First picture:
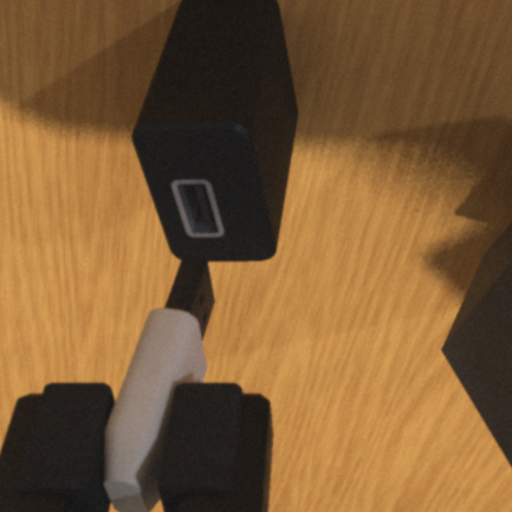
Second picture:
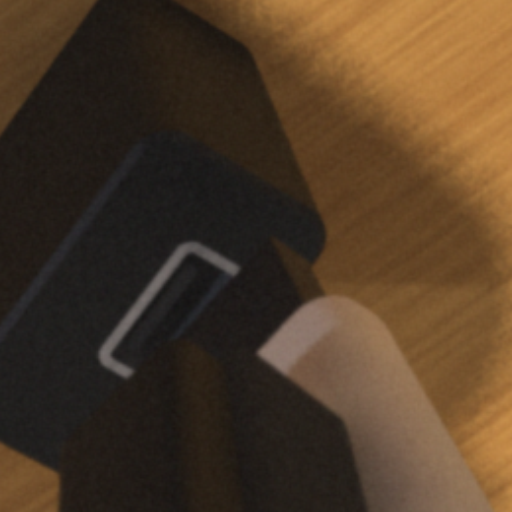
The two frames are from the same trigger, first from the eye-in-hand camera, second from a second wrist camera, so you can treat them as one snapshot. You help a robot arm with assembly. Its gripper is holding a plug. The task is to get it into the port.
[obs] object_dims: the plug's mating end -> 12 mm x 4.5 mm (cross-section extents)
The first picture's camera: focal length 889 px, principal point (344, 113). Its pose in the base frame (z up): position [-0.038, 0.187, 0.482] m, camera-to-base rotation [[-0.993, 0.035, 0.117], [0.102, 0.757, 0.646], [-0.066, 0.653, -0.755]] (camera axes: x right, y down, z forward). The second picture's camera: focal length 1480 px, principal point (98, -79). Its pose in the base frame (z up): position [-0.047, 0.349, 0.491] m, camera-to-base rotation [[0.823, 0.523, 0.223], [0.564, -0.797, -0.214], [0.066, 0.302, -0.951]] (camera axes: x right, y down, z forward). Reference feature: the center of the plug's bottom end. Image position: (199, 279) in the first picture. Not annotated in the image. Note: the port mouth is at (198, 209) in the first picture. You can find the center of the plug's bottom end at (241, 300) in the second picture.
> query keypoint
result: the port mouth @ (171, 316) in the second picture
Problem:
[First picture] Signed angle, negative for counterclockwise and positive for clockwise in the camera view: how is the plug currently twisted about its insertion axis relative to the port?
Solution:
6°
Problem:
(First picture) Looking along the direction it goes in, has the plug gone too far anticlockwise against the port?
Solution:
No
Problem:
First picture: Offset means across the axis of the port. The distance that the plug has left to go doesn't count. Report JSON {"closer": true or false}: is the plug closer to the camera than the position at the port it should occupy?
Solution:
{"closer": false}
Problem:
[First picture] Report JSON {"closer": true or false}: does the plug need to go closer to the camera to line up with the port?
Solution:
{"closer": true}
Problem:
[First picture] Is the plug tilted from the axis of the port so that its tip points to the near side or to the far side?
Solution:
Near side
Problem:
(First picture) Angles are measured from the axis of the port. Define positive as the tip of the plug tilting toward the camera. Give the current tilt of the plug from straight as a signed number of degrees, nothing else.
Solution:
3
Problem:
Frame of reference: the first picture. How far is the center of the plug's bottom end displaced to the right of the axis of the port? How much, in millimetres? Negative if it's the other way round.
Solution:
3.0
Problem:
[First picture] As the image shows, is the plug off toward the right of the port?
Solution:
Yes
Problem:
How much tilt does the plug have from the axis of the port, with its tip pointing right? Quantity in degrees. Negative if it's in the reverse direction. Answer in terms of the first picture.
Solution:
4
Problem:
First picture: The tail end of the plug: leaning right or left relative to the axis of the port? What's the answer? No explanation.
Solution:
Left
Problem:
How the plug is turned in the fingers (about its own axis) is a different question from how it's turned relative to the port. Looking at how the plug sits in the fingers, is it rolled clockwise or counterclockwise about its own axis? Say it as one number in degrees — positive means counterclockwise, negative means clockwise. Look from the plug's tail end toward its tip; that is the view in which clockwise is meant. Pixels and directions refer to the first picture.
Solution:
0
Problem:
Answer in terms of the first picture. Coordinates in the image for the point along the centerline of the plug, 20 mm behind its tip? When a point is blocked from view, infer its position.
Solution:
(164, 383)
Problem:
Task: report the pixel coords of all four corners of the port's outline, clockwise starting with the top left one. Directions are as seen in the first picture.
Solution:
(176, 184), (205, 183), (219, 232), (192, 233)
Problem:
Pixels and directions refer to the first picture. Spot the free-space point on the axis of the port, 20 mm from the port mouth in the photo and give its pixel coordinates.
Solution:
(174, 302)
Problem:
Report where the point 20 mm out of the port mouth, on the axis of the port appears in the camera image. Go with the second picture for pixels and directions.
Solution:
(201, 465)
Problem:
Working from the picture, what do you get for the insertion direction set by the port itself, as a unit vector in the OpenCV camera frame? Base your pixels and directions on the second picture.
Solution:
[-0.07, -0.30, 0.95]
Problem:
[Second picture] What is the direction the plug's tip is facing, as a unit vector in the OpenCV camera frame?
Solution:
[-0.16, -0.32, 0.93]
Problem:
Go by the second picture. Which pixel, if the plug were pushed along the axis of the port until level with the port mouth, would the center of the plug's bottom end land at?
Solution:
(225, 245)
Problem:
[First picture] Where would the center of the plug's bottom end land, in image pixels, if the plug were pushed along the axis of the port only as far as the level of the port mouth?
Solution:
(208, 240)
